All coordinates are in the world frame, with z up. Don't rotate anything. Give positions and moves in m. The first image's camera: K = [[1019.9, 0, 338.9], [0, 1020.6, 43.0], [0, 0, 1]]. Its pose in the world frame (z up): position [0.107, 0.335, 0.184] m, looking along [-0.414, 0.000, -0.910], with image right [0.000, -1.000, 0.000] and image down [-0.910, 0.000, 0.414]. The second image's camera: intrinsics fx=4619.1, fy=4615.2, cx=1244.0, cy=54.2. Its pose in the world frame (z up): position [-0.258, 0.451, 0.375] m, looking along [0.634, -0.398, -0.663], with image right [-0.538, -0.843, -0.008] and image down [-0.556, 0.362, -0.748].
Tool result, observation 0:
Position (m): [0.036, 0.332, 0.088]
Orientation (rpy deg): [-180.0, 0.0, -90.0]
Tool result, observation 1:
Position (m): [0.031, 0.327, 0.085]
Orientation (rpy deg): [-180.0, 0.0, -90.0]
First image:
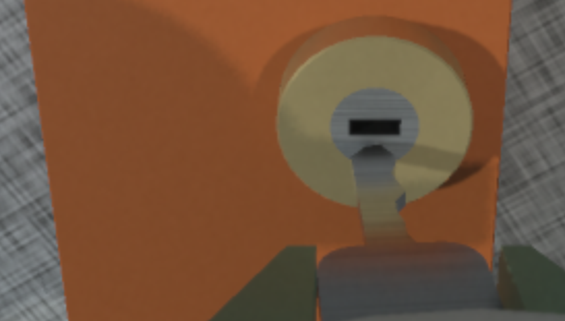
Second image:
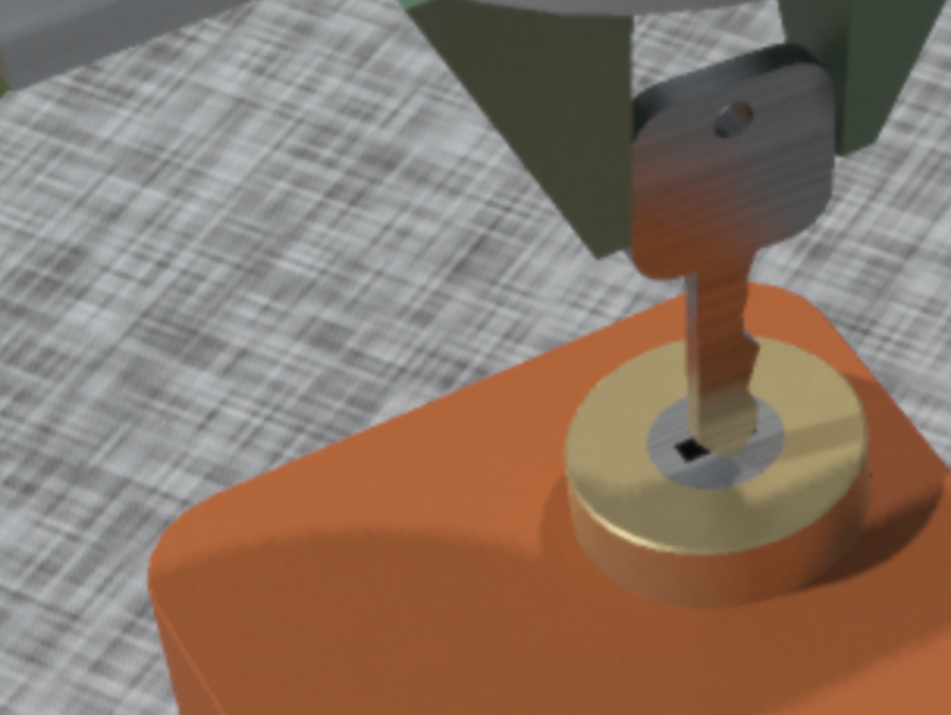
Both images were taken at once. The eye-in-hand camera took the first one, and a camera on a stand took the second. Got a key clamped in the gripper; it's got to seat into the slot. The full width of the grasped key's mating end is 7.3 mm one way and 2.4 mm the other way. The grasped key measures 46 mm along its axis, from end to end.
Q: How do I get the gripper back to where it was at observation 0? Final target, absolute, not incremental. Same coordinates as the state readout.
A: [0.036, 0.332, 0.088]
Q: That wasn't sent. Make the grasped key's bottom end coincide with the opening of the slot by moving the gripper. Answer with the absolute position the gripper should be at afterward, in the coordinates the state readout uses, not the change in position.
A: [0.034, 0.327, 0.083]
